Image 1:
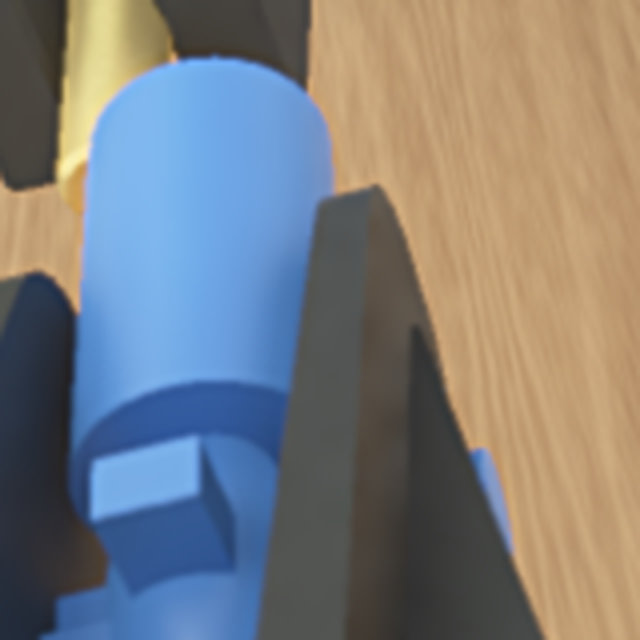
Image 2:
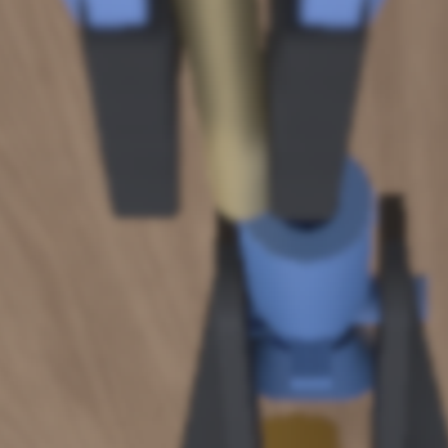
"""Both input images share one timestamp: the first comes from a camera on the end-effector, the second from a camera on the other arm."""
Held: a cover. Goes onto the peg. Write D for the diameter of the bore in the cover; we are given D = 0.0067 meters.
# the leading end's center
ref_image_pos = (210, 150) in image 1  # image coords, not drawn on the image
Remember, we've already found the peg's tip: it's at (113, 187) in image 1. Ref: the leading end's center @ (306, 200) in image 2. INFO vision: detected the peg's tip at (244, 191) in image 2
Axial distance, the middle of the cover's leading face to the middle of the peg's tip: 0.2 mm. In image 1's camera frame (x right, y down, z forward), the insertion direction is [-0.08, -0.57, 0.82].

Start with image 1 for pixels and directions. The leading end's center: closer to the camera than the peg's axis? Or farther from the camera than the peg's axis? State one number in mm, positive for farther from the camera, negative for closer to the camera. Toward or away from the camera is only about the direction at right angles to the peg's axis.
-3
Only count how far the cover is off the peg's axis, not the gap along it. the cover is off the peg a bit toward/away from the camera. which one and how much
toward, 3 mm
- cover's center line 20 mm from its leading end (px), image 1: (211, 418)
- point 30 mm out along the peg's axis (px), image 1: (93, 623)
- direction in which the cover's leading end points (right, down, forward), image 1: [-0.08, -0.57, 0.82]
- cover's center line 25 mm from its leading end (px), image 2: (309, 285)
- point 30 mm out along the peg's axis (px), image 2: (257, 292)
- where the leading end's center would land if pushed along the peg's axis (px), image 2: (305, 199)
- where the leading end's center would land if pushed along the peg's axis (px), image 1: (210, 148)
